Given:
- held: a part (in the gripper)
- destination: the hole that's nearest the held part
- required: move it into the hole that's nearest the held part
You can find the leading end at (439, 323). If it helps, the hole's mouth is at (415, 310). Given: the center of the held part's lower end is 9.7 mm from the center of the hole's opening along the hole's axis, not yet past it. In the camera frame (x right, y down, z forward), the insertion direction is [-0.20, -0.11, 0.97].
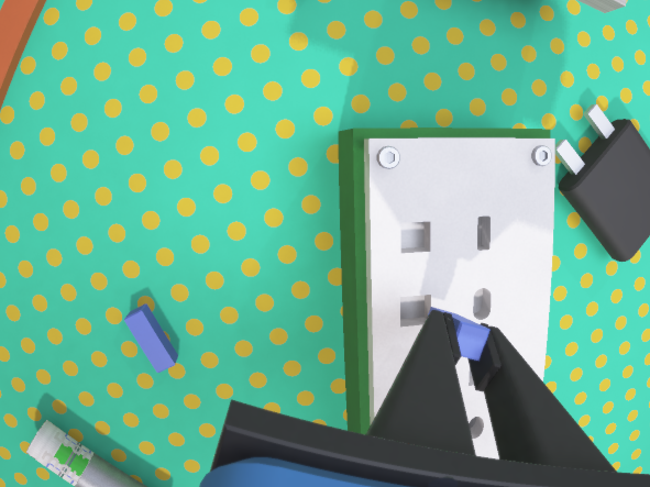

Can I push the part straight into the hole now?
No. Tilt the part's back end 9° toward the bottom of the picture, pivoting on its leading end. Roll it 21° counterclockwise, as seen from its back end. Shift the part 4.5 mm left and 1.2 mm toward the top of the picture. Then slide it straight in.
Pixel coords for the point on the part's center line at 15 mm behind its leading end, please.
(456, 333)
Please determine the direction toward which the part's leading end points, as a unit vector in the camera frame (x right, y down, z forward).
[-0.20, 0.04, 0.98]
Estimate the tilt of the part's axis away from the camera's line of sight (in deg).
21
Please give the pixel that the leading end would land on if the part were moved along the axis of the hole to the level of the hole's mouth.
(429, 313)
